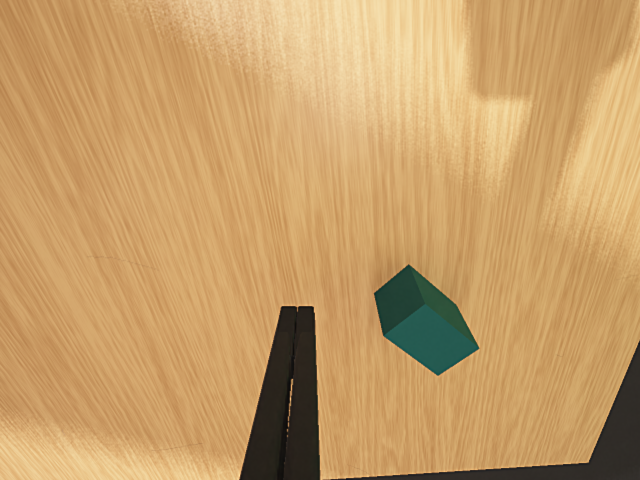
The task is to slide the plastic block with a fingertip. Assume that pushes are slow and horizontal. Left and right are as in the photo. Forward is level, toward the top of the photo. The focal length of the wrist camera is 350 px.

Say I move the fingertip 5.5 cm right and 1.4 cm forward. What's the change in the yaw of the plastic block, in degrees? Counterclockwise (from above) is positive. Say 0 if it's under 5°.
-44

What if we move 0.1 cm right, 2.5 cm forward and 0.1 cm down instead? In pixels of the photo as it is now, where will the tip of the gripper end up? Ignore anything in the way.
(298, 267)

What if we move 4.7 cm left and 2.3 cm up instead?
(169, 356)

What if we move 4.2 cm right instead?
(393, 316)
